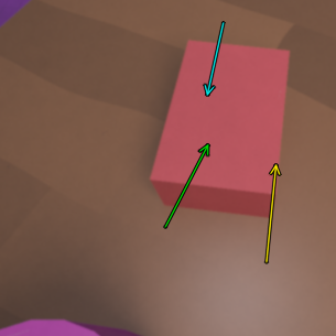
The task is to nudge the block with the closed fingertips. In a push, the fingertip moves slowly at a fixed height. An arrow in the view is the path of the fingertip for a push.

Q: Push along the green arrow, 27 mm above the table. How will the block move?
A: It slides along with almost no turn.

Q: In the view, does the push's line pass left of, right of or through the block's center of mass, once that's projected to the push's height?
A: Through it

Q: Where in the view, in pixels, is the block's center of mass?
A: (228, 126)

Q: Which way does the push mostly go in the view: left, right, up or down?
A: up

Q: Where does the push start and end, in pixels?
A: From (165, 227) to (207, 145)
